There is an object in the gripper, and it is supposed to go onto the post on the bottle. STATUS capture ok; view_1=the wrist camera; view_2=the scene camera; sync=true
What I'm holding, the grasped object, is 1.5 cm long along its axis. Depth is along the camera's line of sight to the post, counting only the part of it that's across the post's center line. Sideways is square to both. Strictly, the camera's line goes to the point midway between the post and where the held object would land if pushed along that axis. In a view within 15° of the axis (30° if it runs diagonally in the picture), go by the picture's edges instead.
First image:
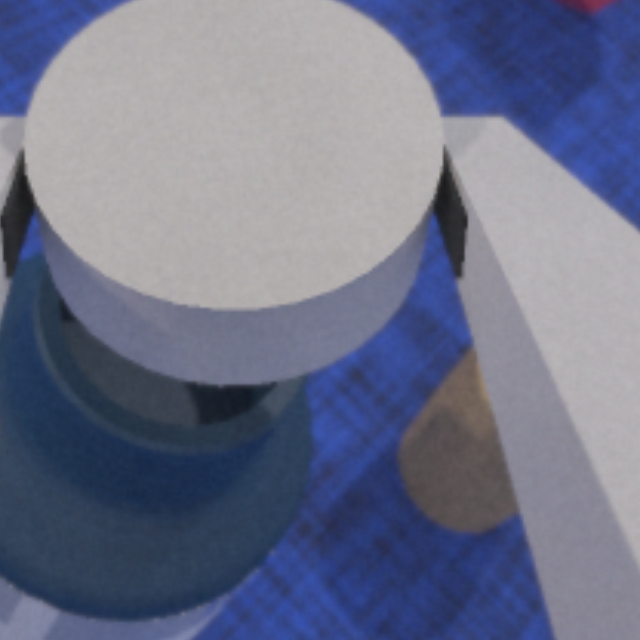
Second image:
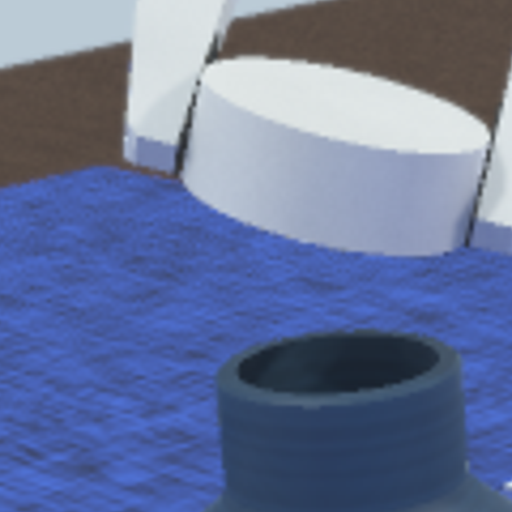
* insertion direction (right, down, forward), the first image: [-0.29, 0.56, 0.78]
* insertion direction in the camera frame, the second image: [0.06, 0.93, 0.36]
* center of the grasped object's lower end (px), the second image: (324, 206)
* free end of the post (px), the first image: (178, 313)
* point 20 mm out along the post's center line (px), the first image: (225, 224)
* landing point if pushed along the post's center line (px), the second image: (336, 362)
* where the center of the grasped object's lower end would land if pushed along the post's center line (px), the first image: (180, 315)
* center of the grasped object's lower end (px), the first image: (233, 214)
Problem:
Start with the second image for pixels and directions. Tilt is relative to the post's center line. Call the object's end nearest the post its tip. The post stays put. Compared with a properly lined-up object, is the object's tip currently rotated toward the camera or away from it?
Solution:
The tip is rotated 3° away from the camera.
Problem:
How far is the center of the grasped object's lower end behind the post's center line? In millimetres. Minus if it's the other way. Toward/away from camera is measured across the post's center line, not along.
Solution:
0
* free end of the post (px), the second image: (337, 363)
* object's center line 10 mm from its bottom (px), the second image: (339, 136)
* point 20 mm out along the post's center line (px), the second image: (326, 223)
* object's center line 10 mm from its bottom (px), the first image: (233, 156)
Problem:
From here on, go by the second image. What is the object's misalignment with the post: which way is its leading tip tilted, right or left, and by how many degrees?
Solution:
Left, 16 degrees
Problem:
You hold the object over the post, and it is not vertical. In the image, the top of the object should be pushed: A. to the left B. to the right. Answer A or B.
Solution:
A
